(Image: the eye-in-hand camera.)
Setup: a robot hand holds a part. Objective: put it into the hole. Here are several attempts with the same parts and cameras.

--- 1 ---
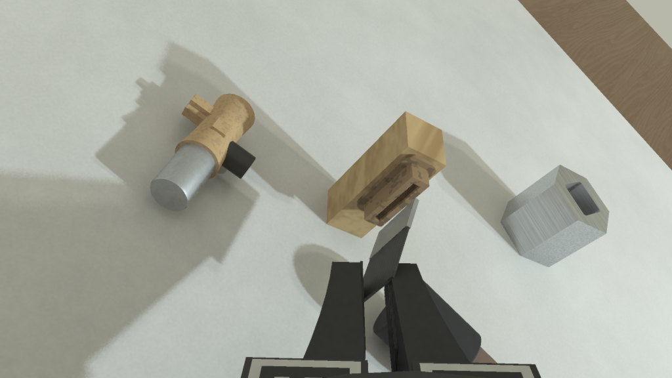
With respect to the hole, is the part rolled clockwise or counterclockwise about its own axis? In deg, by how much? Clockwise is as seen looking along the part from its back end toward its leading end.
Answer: counterclockwise, 3 deg

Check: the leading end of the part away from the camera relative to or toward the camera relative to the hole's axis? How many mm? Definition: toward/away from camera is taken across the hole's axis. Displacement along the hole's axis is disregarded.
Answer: toward, 2.9 mm

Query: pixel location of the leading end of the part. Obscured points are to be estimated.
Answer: (398,216)

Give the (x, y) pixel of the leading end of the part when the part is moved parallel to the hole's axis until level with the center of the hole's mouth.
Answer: (397,196)

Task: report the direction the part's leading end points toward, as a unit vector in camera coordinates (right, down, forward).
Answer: [0.30, -0.62, 0.72]

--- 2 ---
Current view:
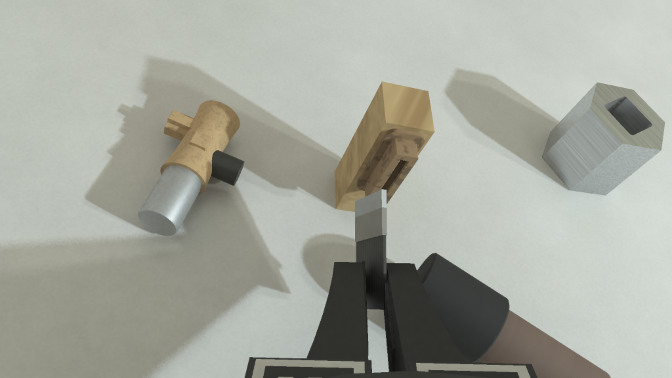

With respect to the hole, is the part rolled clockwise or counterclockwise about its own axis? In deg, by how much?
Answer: clockwise, 1 deg

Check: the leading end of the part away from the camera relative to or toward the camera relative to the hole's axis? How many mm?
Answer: toward, 5.2 mm

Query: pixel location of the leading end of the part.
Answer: (369,195)

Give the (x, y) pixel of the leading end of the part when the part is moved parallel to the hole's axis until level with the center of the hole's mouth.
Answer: (368,170)

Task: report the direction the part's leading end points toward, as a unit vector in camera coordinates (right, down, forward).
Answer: [0.00, -0.98, 0.19]

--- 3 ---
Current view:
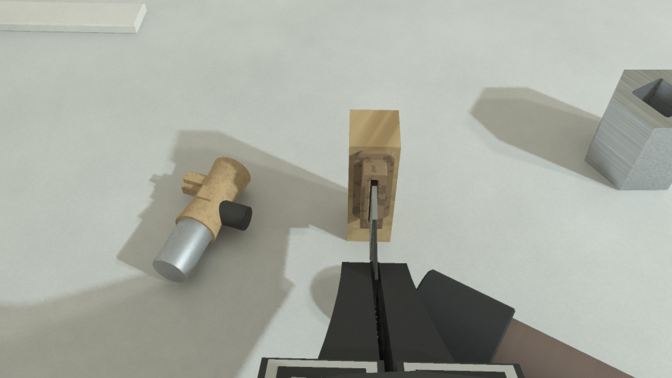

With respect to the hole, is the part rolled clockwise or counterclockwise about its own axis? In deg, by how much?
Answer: 0 deg

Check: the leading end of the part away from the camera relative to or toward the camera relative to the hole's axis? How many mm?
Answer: 0.0 mm

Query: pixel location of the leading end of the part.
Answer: (372,207)

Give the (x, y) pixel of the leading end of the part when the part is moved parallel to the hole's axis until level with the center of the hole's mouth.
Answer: (372,203)

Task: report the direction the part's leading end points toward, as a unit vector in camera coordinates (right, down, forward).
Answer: [0.03, -0.76, 0.65]

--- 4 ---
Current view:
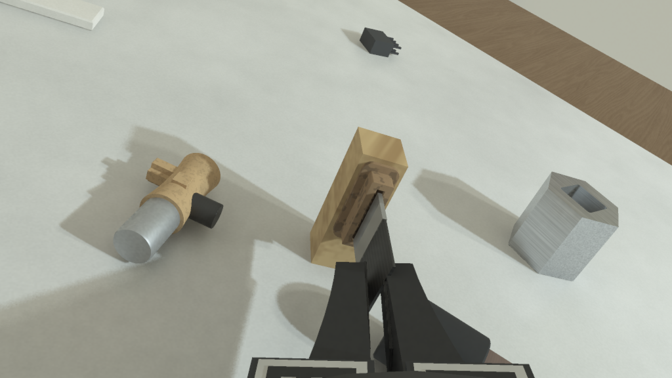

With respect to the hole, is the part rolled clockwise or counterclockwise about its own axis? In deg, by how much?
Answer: 0 deg

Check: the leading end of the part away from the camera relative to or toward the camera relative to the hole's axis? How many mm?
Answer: away, 0.1 mm

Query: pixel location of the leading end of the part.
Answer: (367,217)

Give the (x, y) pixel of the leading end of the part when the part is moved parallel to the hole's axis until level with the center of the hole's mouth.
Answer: (367,217)

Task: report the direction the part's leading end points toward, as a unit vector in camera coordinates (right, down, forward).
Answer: [-0.06, -0.59, 0.80]
